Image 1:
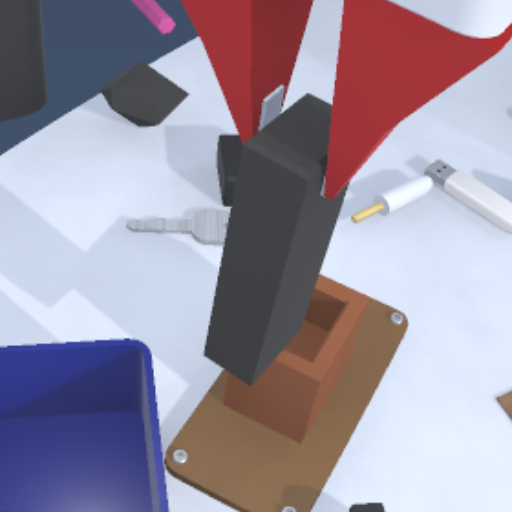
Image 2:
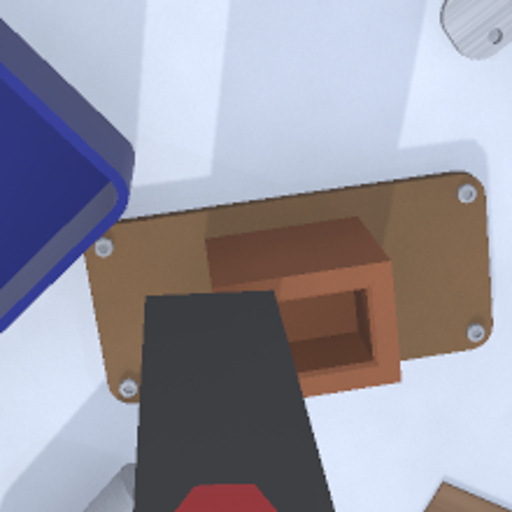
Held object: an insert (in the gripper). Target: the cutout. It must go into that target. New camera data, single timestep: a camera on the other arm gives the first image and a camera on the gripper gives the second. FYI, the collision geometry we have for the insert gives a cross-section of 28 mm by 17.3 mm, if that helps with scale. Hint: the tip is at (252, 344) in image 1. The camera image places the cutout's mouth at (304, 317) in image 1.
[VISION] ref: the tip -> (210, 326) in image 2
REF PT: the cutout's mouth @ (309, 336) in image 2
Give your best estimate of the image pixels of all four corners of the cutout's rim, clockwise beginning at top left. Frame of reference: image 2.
(241, 309), (367, 289), (374, 362), (251, 382)
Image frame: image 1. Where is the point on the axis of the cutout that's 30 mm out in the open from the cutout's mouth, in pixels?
(320, 252)
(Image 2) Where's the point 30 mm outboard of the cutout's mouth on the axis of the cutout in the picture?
(333, 398)
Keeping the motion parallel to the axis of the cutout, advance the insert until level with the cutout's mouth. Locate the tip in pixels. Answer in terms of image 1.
(251, 352)
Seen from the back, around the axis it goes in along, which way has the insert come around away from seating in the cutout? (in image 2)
Clockwise
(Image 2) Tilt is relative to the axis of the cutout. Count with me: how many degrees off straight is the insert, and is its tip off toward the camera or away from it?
3 degrees, toward the camera.
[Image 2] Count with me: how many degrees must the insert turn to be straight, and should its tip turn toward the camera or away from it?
3 degrees, away from the camera.
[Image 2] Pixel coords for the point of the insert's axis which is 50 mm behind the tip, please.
(224, 460)
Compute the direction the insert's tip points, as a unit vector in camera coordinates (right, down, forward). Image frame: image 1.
[-0.11, 0.57, 0.81]
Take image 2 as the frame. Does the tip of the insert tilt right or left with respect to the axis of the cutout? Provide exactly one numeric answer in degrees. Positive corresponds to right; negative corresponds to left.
1
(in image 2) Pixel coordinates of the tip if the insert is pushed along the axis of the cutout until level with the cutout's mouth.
(209, 319)
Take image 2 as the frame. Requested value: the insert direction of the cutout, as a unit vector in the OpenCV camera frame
[-0.11, -0.24, 0.96]
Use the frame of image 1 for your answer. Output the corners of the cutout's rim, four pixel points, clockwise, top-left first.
(297, 278), (347, 300), (311, 359), (258, 334)
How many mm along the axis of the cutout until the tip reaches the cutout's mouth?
4.1 mm
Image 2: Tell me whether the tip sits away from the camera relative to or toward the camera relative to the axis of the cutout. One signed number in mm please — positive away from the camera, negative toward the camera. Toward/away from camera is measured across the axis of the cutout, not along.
-10.4
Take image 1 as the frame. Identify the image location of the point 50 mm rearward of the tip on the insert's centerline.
(282, 230)
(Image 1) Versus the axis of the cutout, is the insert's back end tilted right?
Yes
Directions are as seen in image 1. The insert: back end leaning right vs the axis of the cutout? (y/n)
Yes
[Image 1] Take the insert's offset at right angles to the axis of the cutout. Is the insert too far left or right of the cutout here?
left
